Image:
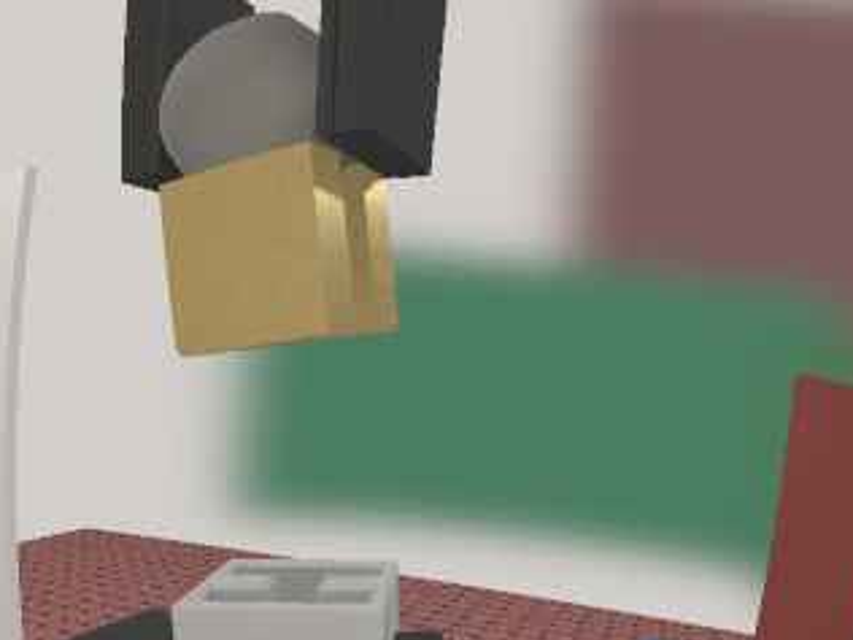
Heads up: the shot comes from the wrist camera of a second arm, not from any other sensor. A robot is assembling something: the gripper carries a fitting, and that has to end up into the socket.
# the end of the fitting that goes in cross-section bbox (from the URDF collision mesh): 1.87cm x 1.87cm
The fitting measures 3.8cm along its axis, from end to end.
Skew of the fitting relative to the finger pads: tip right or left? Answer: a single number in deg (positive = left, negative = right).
-4.3

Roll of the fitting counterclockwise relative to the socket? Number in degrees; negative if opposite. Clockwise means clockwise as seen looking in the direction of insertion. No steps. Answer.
-18.0
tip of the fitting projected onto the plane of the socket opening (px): (295, 579)
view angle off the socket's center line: 76.3°
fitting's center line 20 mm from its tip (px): (275, 174)

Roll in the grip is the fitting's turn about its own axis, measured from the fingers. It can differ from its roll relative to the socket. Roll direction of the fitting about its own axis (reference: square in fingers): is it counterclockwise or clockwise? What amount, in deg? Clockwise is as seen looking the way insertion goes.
0.2° counterclockwise
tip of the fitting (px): (292, 342)
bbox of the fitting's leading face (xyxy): [194, 331, 387, 356]
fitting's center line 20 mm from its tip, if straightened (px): (295, 175)

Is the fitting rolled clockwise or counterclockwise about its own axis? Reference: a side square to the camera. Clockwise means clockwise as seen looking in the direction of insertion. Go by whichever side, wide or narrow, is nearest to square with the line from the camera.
clockwise
